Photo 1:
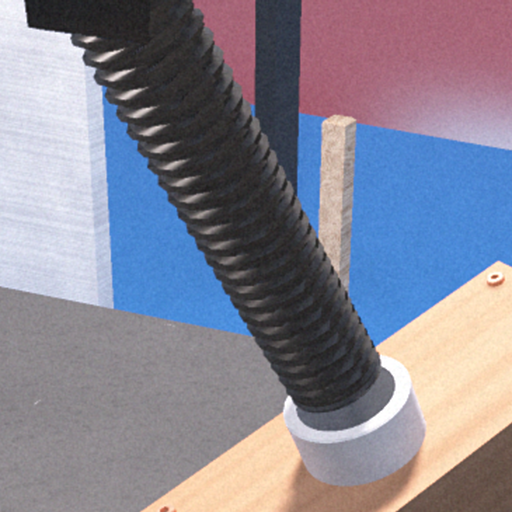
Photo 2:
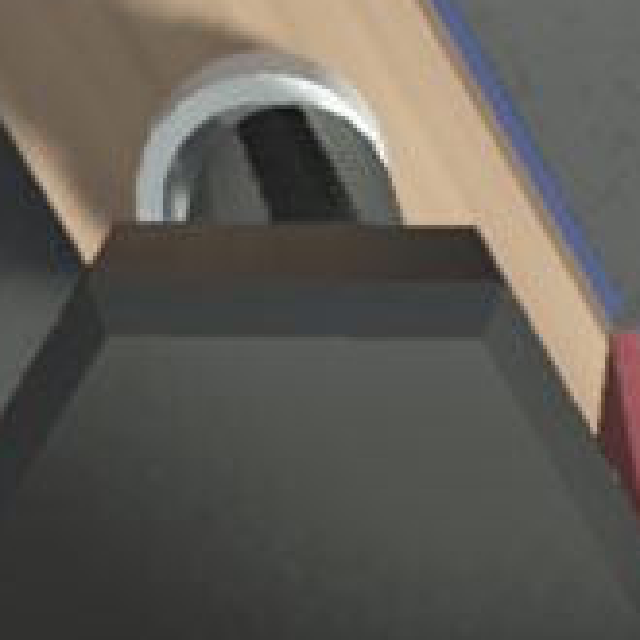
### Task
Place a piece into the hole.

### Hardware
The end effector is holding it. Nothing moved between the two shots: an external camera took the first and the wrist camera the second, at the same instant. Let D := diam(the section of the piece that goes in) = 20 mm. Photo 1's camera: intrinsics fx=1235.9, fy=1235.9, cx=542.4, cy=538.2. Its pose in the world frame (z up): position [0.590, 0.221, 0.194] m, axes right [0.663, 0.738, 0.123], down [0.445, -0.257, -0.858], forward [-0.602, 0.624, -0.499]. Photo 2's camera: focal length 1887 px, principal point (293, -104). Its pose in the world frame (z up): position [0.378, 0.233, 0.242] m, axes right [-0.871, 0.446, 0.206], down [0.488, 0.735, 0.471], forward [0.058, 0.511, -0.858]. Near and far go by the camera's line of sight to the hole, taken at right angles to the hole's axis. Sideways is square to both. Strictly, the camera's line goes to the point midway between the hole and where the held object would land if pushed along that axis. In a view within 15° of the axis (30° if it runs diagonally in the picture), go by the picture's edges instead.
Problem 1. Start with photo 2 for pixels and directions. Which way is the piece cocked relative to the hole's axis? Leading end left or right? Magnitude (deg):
right, 0.2 deg
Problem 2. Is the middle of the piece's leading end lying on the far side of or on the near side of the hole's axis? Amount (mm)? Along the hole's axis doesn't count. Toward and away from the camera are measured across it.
near side, 1 mm
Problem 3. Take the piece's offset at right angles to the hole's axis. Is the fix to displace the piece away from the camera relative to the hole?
Yes
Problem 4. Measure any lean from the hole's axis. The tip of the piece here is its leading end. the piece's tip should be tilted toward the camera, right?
yes
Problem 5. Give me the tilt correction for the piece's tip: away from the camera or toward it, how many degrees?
Toward the camera, 5.6°
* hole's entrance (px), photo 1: (346, 395)
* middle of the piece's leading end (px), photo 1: (337, 380)
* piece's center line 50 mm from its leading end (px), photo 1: (214, 162)
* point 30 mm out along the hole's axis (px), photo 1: (293, 269)
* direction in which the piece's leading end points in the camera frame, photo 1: [0.29, 0.64, 0.71]
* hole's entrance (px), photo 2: (263, 201)
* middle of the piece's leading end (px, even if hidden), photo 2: (294, 198)
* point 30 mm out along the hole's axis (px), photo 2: (257, 299)
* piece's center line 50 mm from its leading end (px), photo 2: (293, 320)
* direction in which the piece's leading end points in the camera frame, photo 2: [0.00, -0.02, 1.00]
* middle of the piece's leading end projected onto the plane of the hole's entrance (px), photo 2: (294, 193)
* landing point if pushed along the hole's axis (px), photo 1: (340, 387)
